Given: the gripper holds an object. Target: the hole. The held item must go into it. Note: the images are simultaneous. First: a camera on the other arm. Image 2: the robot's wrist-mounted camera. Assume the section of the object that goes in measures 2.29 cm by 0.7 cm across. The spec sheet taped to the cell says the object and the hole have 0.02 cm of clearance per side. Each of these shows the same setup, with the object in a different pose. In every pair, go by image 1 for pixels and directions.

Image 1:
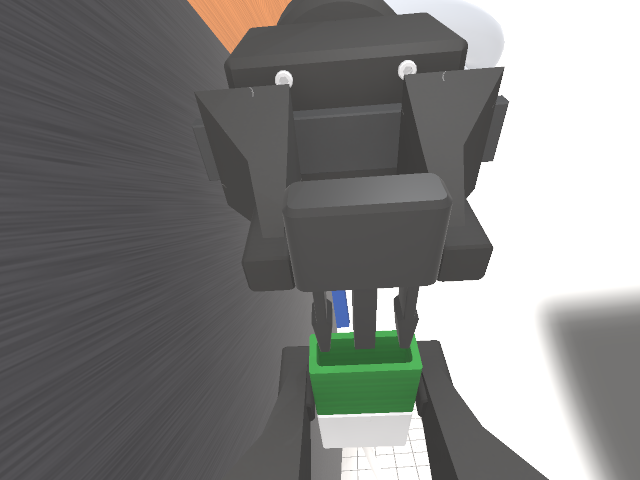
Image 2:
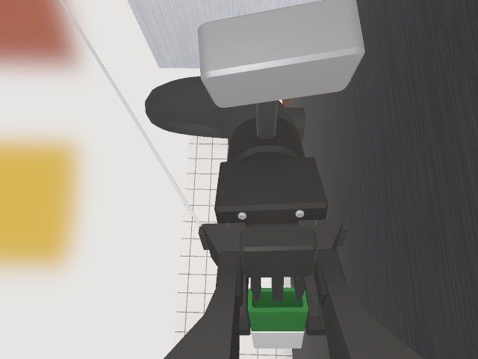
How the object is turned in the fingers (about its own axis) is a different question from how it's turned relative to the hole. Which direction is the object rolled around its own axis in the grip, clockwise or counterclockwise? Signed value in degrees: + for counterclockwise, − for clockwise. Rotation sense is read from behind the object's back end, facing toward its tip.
0
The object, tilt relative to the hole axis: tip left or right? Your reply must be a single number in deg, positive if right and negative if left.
0
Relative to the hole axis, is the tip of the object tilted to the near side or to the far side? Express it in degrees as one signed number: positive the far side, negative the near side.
0
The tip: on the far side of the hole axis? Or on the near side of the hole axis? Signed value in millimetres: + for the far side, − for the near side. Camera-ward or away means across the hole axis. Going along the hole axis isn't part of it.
0
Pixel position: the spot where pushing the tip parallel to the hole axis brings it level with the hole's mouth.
[363, 350]

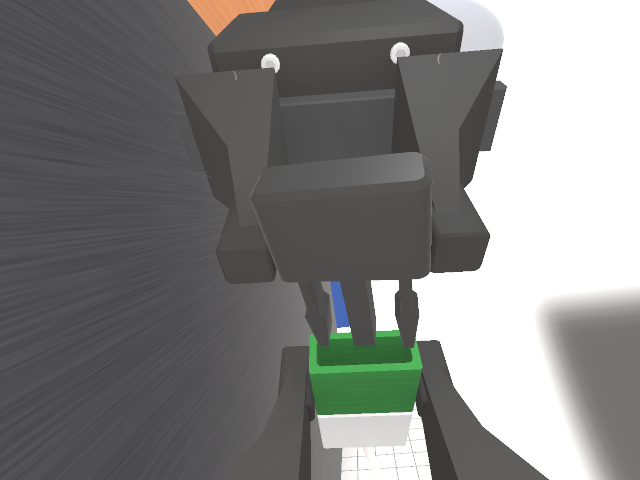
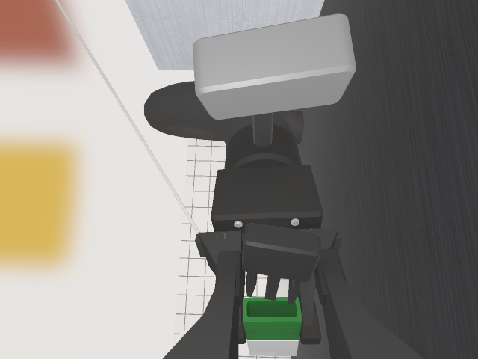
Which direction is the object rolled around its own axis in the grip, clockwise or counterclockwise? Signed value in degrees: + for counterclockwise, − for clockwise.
-8
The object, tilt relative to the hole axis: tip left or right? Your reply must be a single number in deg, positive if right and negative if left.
7
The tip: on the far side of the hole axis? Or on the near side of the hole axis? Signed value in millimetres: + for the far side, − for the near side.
-2
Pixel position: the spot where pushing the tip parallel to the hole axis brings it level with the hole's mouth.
[365, 359]

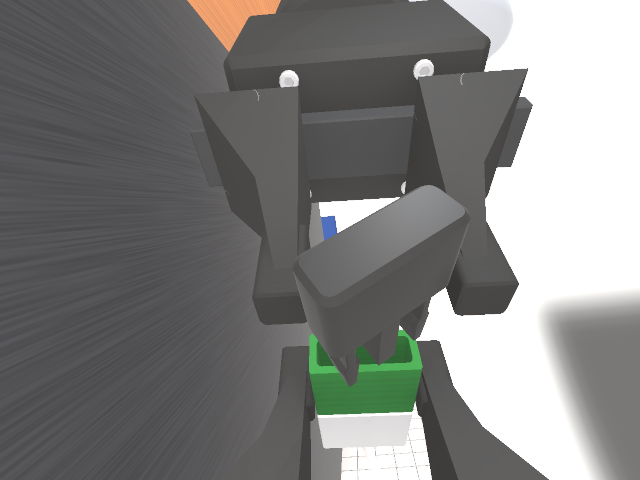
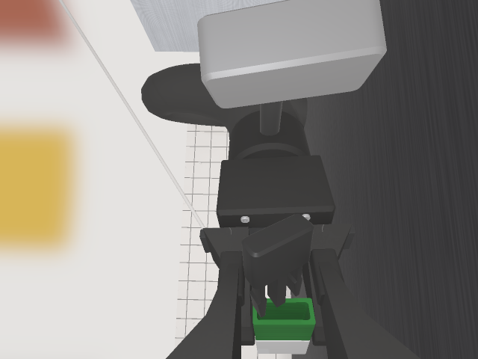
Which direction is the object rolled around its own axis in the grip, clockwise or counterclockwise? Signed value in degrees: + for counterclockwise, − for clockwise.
32
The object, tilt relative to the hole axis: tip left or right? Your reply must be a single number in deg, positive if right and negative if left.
0
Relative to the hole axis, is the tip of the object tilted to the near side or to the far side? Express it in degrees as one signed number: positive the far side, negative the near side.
10
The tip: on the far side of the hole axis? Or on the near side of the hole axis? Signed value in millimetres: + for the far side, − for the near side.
-3
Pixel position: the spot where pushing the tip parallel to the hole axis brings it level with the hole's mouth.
[376, 361]

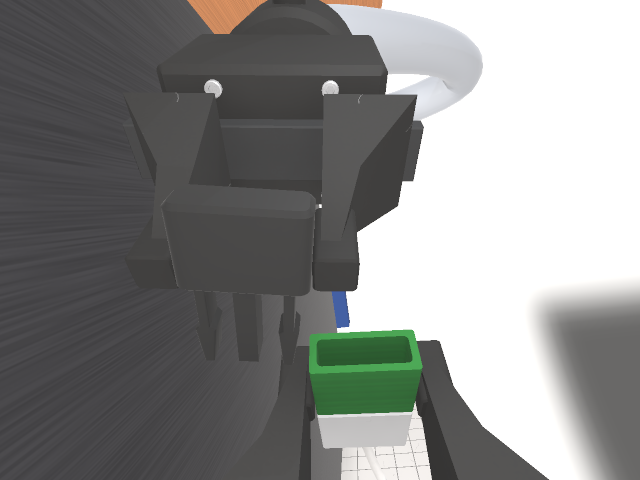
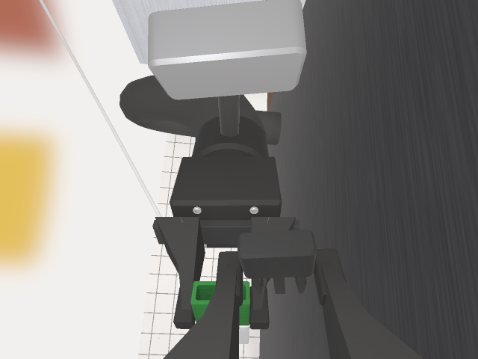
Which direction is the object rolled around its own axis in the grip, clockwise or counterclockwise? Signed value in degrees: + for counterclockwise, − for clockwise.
0
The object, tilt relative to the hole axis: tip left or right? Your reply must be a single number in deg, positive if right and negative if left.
-9
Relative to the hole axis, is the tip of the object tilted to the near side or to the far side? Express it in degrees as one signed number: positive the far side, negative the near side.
-7
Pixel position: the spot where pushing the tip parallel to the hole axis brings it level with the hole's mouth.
[254, 359]
